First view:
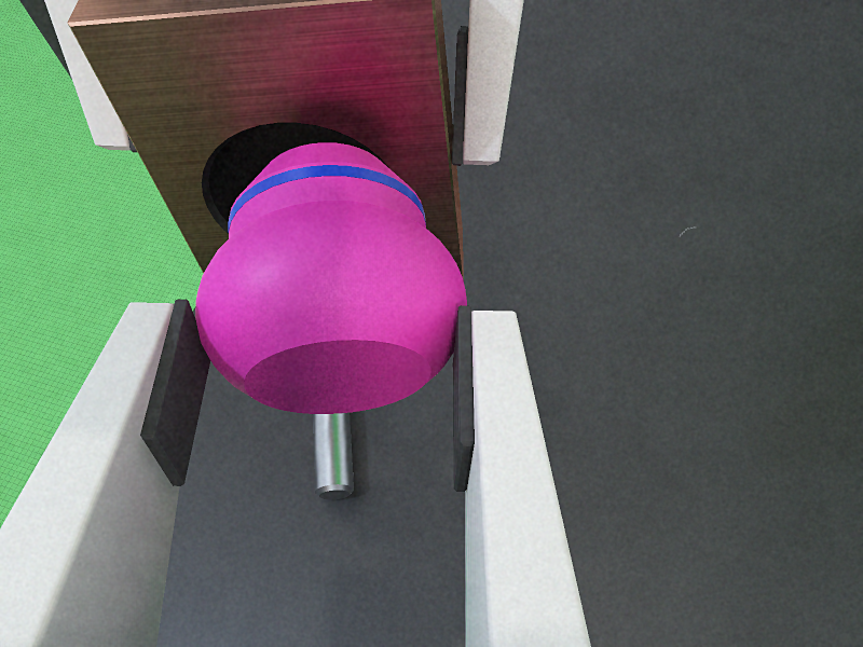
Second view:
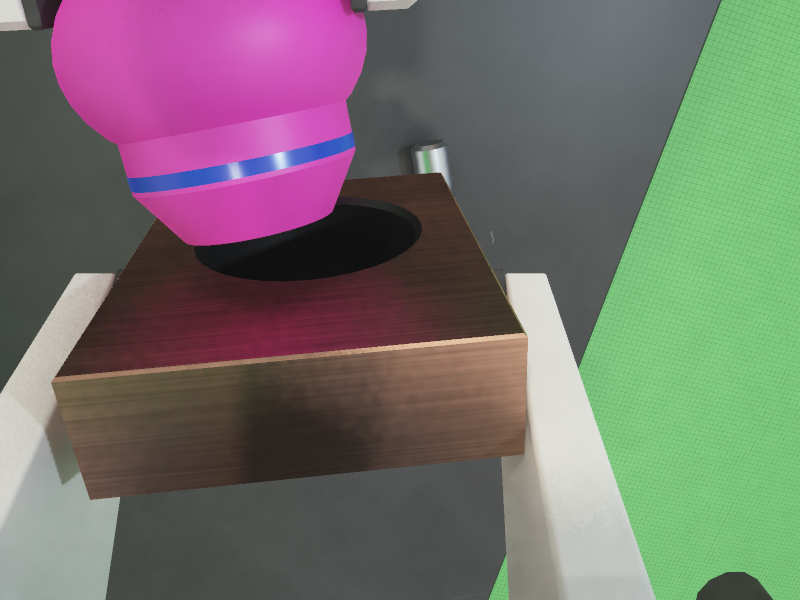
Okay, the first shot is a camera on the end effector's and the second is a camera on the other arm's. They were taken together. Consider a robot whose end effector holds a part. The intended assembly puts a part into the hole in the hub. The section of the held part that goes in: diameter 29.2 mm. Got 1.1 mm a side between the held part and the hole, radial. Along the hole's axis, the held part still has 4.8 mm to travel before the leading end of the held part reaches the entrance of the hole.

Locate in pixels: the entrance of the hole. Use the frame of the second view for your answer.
[309, 233]
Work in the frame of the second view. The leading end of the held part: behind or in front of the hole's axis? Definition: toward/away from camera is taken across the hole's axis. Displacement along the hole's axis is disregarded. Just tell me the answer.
in front
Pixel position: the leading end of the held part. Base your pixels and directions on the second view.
[259, 224]
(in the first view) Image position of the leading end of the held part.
[325, 185]
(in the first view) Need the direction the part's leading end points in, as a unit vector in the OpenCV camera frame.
[-0.12, -0.89, 0.45]
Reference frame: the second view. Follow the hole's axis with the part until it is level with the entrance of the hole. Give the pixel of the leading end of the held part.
[265, 257]
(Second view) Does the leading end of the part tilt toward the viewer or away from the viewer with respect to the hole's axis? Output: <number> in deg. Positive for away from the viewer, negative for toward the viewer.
-10
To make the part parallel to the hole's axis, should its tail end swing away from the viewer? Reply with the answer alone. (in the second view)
no
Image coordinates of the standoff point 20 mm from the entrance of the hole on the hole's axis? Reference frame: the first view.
[289, 295]
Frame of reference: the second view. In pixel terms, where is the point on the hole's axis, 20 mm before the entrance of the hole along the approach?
[293, 95]
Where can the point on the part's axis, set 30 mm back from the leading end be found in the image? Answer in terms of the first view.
[337, 360]
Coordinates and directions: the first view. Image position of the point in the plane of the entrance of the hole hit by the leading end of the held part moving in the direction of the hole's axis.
[328, 164]
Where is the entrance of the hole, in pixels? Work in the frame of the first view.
[303, 201]
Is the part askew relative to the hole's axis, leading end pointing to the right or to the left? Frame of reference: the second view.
right
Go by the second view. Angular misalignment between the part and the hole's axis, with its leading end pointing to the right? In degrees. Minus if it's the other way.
5
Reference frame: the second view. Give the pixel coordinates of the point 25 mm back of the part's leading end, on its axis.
[211, 29]
